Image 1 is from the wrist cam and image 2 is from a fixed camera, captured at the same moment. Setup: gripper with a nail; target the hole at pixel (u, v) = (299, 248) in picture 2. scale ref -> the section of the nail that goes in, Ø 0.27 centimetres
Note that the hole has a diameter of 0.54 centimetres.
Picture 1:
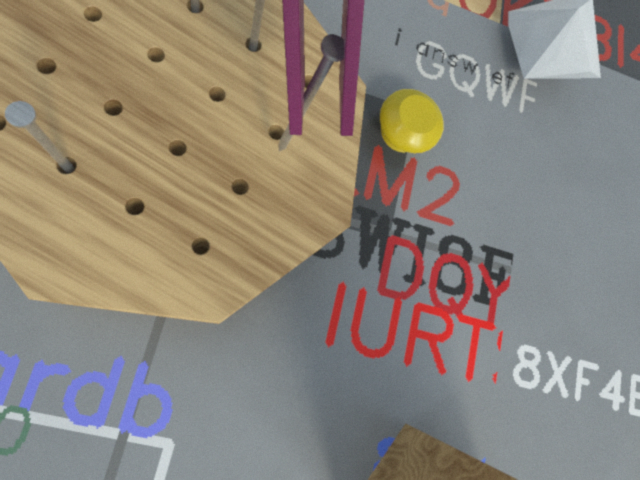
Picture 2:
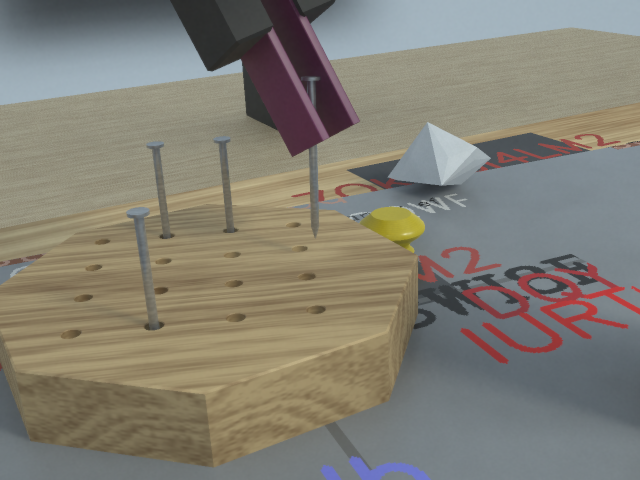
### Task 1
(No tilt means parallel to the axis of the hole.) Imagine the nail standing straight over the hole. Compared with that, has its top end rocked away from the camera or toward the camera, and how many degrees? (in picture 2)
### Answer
Away from the camera, 6.2 degrees.
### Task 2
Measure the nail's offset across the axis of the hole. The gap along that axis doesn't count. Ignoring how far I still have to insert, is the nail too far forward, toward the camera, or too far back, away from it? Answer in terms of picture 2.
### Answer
It's too far forward.
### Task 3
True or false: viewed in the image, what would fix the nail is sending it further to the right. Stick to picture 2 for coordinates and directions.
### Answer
False
